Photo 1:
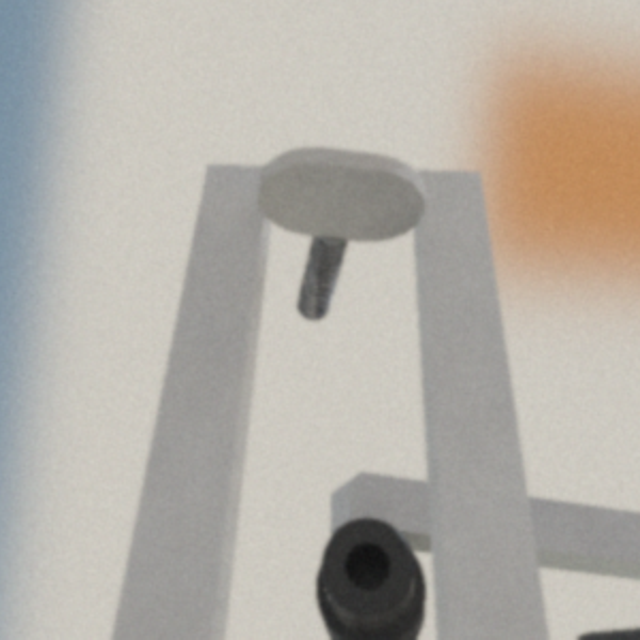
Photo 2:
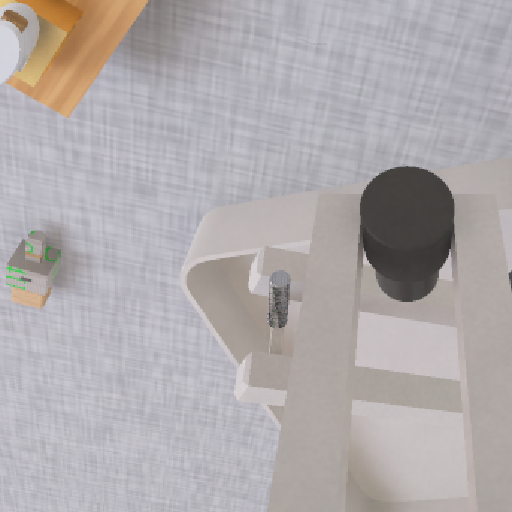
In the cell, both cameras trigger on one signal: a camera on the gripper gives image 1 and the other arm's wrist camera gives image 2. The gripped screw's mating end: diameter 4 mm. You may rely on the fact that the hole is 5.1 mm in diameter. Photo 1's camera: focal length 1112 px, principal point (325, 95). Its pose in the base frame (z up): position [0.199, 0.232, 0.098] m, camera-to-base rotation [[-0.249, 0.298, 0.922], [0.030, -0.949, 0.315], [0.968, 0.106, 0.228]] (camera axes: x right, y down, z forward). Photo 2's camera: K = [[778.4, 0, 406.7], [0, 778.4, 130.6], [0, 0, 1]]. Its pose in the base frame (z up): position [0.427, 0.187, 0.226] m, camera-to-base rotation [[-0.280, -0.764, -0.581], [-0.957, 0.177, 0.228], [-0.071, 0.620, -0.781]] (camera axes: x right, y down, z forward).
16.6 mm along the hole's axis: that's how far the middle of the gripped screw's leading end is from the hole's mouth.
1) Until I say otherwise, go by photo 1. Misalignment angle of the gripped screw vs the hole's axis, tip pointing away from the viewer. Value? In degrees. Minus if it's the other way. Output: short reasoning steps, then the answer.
Tip at (312, 307)
20 mm back along its center line: (340, 202)
If it were straight, that would be at (298, 224)
The difference has a component of 18.3 px away from the viewer
At about 8.58 px/mm, that's 18.3 / 8.58 = 2.1 mm
Its tail end leans asin(2.1 / 20) = 6° that way, so its tip points toward the viewer
=> -6
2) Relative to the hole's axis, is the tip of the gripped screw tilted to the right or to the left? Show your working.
Tip at (312, 307)
20 mm back along its center line: (340, 202)
If it were straight, that would be at (298, 224)
The difference has a component of 45.0 px to the right
At about 9.79 px/mm, that's 45.0 / 9.79 = 4.6 mm
Its tail end leans asin(4.6 / 20) = 13° that way, so its tip points to the left
=> left
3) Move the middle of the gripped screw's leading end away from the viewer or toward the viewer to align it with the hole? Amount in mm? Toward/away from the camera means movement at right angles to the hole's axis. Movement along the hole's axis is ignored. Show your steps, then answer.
Photo 1: tip at (312, 307), hole at (367, 565)
Photo 2: tip at (280, 278), hole at (407, 272)
Let g be the gap along the axis, d the offset away from photo 1's camera, and s the offset to the right in photo 1
s ≈ -1.4 mm
In photo 1 it looks 28.1 mm out along the axis: 0.21 g + 0.98 d + 0.02 s = 28.1
In photo 2 it looks 1.0 mm out along the axis: 0.39 g - 0.17 d + 0.9 s = 1.0
Solving: g = 16.7 mm, d = 25.1 mm
=> toward, 25.1 mm
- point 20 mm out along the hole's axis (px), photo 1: (360, 519)
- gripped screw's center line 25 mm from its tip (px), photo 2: (276, 345)
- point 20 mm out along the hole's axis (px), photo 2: (407, 314)
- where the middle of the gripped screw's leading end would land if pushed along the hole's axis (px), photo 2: (266, 240)
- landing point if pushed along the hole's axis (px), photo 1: (322, 361)
